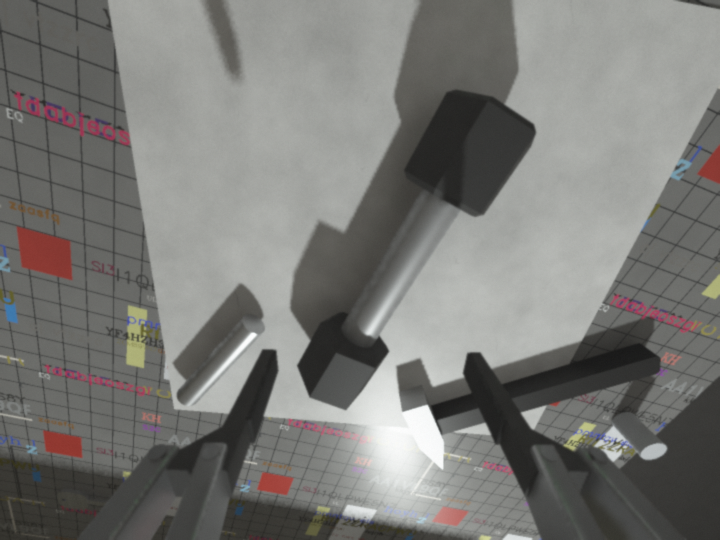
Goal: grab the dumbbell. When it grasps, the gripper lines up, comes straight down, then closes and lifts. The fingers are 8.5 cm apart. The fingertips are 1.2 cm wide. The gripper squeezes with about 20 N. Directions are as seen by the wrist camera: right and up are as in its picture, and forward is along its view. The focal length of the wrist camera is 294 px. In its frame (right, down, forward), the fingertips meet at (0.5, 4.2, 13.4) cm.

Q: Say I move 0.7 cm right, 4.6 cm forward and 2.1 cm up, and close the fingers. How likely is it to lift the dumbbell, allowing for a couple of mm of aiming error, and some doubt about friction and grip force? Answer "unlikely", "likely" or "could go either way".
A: unlikely
